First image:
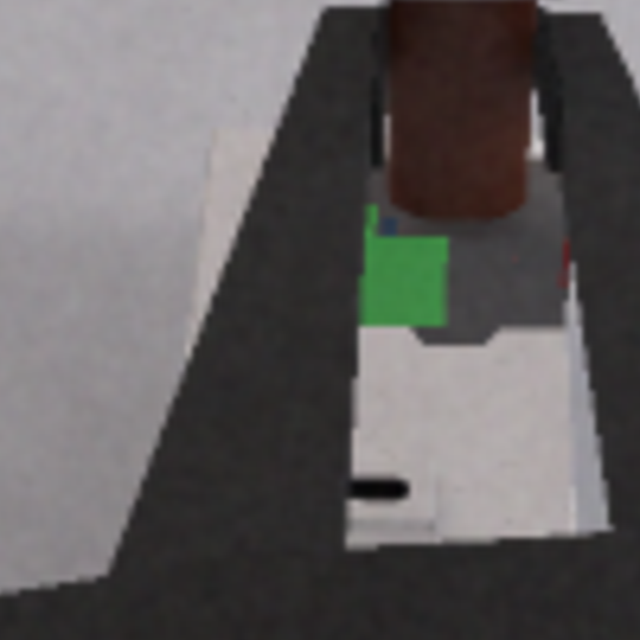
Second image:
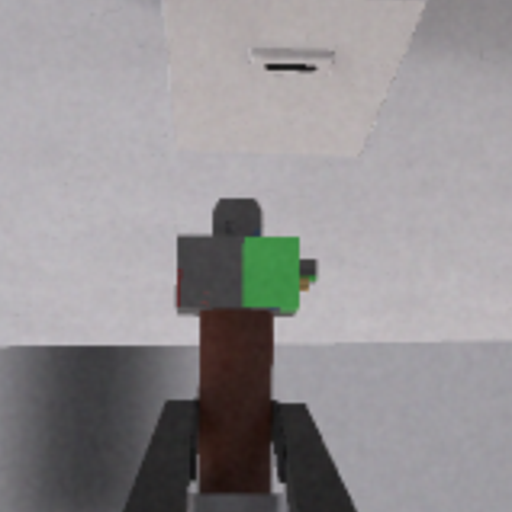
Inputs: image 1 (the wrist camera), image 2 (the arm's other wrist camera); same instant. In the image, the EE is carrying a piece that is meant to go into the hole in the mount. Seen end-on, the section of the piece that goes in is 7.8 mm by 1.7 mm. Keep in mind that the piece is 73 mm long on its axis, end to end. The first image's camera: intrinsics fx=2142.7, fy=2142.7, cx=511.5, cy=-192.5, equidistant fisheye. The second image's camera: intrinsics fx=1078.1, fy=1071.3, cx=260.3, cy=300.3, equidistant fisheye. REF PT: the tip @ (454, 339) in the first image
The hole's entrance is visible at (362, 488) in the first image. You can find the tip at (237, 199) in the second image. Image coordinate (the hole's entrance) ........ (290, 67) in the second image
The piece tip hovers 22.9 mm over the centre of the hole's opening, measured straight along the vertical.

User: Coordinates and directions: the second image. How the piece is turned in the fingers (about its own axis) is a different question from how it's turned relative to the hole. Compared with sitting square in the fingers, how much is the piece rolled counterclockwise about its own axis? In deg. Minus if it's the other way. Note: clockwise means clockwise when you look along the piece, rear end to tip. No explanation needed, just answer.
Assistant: 0
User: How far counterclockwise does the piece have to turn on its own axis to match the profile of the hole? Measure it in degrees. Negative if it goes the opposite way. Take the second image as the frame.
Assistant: 0
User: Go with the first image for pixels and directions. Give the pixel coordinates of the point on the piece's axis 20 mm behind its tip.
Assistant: (458, 177)
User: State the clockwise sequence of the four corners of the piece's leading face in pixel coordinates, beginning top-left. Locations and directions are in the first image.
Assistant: (420, 333), (487, 334), (488, 345), (420, 345)
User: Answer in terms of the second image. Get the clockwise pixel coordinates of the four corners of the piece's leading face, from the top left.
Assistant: (219, 198), (256, 199), (256, 201), (219, 200)
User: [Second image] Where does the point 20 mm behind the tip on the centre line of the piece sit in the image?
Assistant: (236, 326)
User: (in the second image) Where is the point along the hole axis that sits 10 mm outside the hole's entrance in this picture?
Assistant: (289, 124)
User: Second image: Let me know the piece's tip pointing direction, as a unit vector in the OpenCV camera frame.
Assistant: [0.01, -0.99, 0.16]
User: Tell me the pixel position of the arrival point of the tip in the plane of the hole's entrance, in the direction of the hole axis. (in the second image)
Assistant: (241, 65)
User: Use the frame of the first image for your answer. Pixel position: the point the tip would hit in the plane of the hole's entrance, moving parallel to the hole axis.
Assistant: (447, 491)
